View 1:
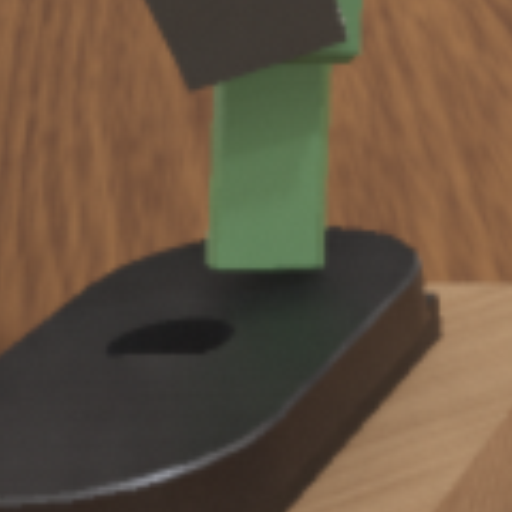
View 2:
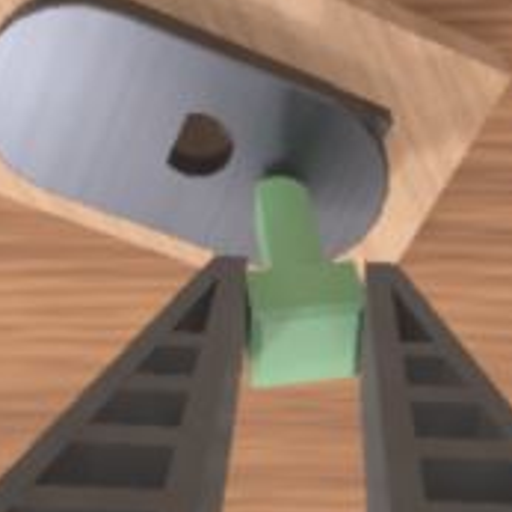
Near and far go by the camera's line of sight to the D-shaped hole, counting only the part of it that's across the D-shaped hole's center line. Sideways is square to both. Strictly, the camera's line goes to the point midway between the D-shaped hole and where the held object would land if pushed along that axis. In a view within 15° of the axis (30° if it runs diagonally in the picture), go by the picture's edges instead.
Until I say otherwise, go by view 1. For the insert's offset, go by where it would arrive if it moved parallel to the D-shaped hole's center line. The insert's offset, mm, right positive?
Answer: 8.2 mm

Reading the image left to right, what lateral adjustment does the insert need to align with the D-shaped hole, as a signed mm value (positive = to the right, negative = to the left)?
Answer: -8.2 mm

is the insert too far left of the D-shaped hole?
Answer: no

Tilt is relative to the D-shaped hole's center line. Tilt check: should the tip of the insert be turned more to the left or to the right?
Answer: right

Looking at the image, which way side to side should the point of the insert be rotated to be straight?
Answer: Right

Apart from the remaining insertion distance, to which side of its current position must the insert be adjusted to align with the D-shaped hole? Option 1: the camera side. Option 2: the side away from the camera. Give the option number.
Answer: 1

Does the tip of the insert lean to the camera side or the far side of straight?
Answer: It leans to the camera side, by 9°.

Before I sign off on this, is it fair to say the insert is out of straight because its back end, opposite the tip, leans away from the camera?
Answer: Yes

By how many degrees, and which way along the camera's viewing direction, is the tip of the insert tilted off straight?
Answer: 9° toward the camera
